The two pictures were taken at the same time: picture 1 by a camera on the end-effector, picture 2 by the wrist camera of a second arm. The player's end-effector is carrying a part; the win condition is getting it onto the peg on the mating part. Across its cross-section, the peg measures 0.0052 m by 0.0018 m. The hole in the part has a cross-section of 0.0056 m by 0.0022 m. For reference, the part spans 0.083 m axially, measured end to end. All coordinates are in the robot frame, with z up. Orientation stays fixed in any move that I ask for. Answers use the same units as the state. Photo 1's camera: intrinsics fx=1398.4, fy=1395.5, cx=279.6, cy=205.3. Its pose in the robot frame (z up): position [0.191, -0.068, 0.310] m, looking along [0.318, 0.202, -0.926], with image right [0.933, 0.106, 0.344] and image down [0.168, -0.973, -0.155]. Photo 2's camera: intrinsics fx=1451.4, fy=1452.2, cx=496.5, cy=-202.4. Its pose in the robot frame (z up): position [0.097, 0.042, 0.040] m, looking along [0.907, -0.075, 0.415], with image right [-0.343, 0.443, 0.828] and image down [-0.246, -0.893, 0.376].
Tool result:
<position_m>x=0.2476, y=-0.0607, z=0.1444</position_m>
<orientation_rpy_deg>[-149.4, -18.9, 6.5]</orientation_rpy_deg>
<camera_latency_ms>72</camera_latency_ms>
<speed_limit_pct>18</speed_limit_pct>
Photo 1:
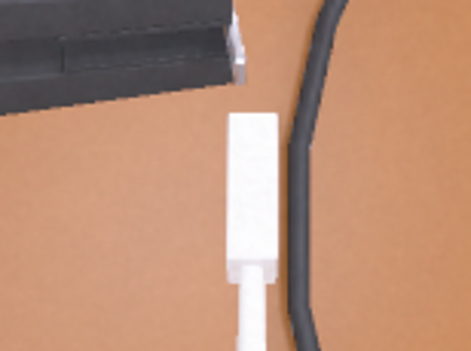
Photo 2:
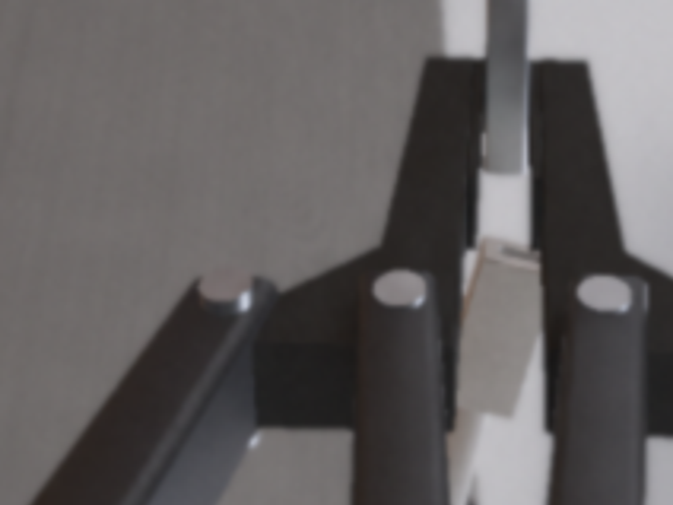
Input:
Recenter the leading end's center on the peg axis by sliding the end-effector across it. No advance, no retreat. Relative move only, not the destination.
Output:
x=0.0010, y=-0.0009, z=-0.0017
